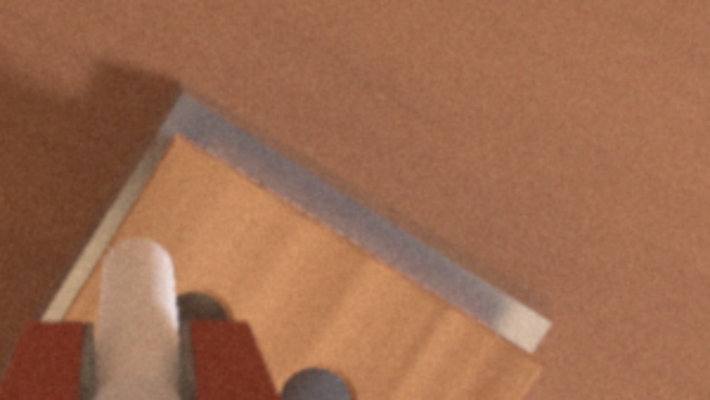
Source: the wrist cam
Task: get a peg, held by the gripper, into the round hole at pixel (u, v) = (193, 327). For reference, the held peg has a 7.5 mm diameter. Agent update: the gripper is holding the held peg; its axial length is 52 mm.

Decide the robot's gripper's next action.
Swing the peg's tail end 6° to the left and 2° toward the top of the picture, pivoting on its leading end. Shift the peg 5.5 mm to the right and 7.2 mm toward the bottom of the picture. Then slide it straight in.
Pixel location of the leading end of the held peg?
(137, 272)
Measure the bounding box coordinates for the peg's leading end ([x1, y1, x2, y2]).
[102, 237, 172, 306]
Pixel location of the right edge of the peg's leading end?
(172, 272)
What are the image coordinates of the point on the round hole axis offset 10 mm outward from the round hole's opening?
(186, 348)
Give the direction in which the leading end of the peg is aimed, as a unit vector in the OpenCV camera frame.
[0.00, -0.16, 0.99]
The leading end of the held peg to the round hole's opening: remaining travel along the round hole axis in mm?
Hard to tell from nearly end-on: probably 0 to 14 mm. A look from the side would settle it.
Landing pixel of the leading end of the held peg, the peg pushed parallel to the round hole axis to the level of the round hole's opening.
(143, 261)
